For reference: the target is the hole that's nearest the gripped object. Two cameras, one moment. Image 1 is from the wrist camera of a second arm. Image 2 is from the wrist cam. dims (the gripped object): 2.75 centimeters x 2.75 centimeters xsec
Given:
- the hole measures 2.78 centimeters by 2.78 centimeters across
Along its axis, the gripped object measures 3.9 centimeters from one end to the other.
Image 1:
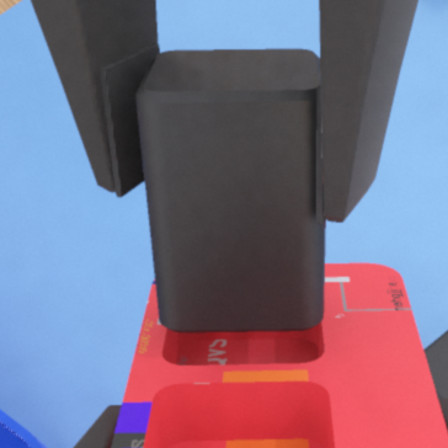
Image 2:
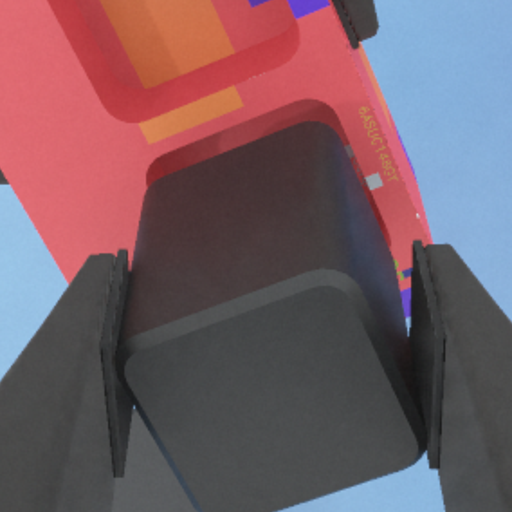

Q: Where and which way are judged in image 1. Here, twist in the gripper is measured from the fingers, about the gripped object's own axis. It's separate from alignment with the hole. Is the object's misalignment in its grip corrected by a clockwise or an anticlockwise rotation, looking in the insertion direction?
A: Clockwise
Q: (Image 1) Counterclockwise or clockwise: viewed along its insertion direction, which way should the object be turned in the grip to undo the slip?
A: It should be turned clockwise in the grip.
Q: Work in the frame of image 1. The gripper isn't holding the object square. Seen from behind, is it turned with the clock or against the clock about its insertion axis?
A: It's turned against the clock.
